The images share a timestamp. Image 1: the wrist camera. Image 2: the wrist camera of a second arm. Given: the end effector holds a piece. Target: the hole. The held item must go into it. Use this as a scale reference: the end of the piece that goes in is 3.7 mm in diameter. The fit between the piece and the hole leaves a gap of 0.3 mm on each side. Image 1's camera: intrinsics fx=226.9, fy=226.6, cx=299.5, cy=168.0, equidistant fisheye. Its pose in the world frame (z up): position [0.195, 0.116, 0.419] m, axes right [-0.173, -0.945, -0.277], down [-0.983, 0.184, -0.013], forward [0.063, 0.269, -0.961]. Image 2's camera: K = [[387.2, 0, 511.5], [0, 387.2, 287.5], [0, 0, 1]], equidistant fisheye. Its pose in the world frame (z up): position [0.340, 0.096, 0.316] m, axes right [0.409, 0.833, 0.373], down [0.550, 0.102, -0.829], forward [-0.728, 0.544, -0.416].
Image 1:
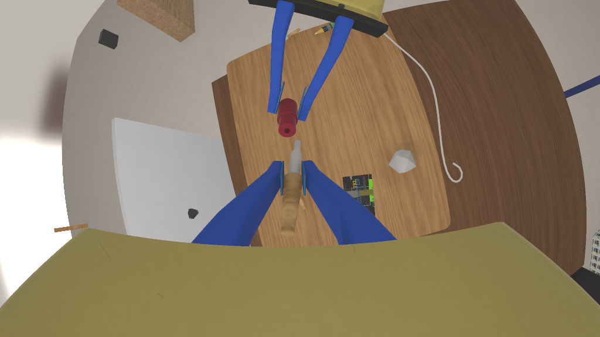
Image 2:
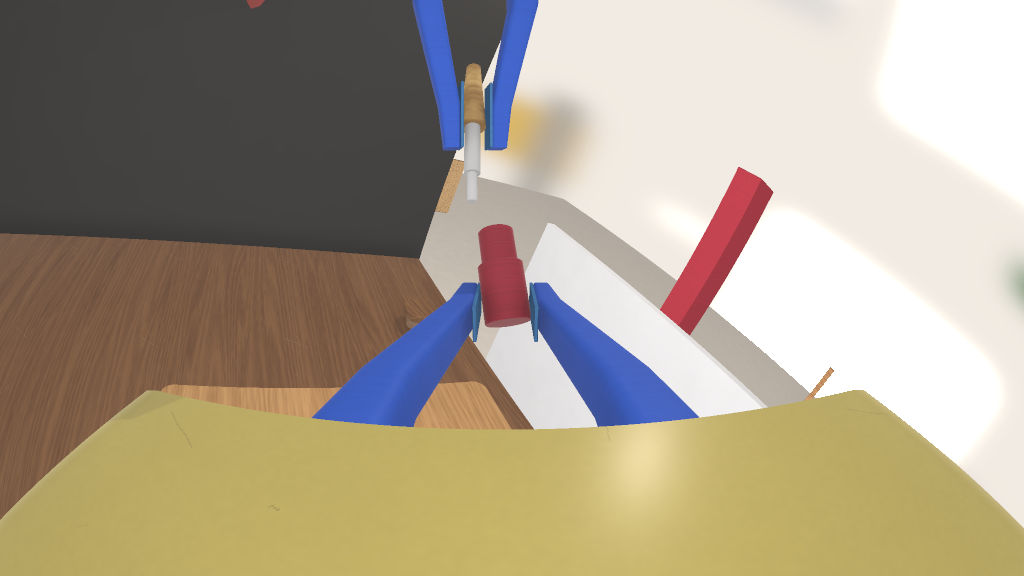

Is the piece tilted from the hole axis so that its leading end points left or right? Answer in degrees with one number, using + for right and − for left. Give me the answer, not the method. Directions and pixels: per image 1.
5
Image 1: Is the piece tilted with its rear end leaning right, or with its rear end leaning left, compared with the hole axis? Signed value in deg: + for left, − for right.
5
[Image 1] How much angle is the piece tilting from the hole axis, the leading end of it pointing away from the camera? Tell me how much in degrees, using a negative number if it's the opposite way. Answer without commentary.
3
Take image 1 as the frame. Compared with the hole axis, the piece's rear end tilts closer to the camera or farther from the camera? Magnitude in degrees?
3° closer
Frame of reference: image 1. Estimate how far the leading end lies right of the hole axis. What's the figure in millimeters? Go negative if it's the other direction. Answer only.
7
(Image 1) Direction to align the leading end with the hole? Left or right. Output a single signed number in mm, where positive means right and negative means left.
-7
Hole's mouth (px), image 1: (287, 130)
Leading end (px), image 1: (297, 142)
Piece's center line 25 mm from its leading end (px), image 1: (294, 169)
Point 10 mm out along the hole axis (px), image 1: (287, 140)
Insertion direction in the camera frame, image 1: [-0.03, -0.74, 0.68]
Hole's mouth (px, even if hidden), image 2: (495, 231)
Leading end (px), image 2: (472, 201)
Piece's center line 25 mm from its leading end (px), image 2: (472, 142)
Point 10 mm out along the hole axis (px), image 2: (491, 205)
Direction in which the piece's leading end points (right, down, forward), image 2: [0.04, 0.97, -0.23]
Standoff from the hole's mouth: 12 mm
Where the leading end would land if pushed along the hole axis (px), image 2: (475, 232)
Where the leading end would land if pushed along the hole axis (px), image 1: (297, 130)
